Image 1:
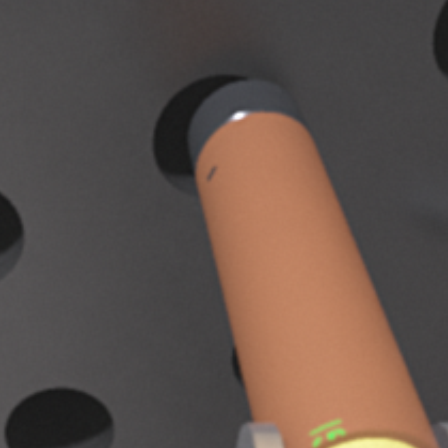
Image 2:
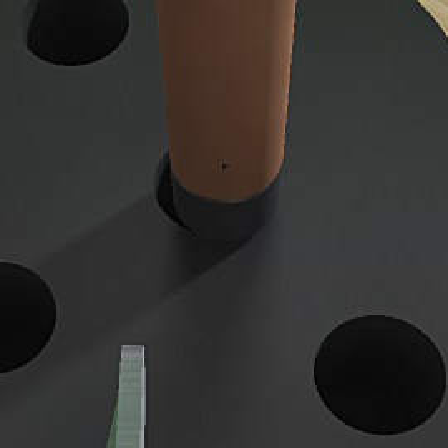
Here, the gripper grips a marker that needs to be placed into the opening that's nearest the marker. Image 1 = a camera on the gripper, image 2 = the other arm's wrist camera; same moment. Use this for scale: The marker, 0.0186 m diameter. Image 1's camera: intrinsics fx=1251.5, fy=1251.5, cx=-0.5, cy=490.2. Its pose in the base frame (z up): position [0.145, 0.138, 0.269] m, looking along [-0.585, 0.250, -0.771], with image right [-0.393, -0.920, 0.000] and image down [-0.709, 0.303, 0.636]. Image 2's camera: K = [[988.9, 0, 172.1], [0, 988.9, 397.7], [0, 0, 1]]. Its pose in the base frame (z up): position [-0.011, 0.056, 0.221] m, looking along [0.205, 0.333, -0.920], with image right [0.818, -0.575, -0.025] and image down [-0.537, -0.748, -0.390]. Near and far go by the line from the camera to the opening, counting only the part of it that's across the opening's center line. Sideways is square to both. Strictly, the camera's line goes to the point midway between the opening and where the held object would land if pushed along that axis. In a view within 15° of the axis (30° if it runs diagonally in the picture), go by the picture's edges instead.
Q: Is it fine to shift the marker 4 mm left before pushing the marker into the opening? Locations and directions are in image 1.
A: Yes. It's already straight, so go ahead.
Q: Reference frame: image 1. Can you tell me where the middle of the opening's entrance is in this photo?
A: (218, 138)
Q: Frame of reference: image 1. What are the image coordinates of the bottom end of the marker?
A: (244, 132)
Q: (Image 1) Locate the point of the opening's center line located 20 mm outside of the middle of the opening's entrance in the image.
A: (235, 193)
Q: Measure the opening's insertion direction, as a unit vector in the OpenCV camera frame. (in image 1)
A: [0.00, -0.64, 0.77]
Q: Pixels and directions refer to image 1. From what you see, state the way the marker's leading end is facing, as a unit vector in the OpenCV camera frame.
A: [0.01, -0.66, 0.75]
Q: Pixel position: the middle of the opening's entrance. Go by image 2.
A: (213, 182)
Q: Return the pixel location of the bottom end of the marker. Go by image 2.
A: (226, 197)
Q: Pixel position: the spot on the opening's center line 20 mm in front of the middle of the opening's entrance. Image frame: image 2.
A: (215, 108)
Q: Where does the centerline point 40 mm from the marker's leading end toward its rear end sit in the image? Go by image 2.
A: (225, 31)
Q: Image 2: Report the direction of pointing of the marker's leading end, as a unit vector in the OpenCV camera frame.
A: [0.05, 0.39, 0.92]
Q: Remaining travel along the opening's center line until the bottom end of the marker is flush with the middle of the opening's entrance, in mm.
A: 1 mm
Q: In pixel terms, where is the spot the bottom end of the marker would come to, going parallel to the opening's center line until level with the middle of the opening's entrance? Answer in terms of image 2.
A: (226, 200)
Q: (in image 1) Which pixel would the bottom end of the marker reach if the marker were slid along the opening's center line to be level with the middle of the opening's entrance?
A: (244, 130)
